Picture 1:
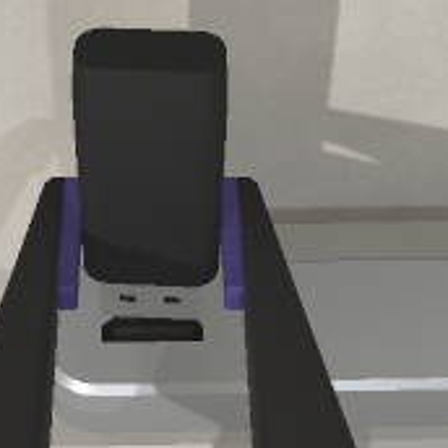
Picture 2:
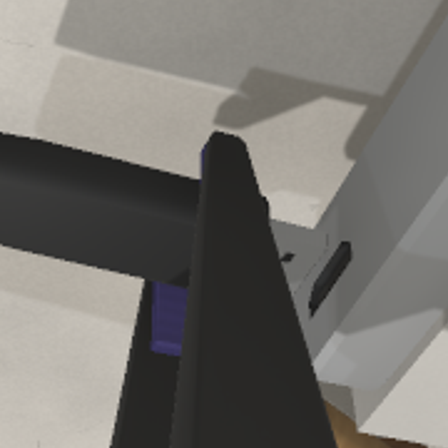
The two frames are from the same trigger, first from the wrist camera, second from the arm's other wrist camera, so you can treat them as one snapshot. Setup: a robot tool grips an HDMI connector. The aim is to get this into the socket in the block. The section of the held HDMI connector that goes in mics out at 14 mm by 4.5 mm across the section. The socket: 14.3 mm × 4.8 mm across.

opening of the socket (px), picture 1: [152, 327]
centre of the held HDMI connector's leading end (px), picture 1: [151, 305]
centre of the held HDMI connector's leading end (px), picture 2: [307, 263]
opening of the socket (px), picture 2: [329, 276]
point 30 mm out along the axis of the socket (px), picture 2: [122, 230]
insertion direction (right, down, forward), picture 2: [0.95, 0.24, 0.22]
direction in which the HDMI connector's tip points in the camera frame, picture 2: [0.95, 0.25, 0.20]
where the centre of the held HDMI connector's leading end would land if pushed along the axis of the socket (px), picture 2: [327, 267]
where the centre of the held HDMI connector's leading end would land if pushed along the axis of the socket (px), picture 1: [151, 318]

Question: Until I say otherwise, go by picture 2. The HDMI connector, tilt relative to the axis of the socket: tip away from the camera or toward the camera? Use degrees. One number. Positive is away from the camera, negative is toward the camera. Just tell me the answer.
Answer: -1

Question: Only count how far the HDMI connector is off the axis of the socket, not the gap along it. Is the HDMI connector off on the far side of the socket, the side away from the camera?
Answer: Yes

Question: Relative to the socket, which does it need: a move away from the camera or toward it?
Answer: toward

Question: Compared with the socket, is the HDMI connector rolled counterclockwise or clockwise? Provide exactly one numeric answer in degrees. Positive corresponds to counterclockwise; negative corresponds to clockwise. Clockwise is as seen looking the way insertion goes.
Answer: -5

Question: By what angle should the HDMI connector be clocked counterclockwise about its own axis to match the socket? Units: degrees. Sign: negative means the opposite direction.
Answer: +5
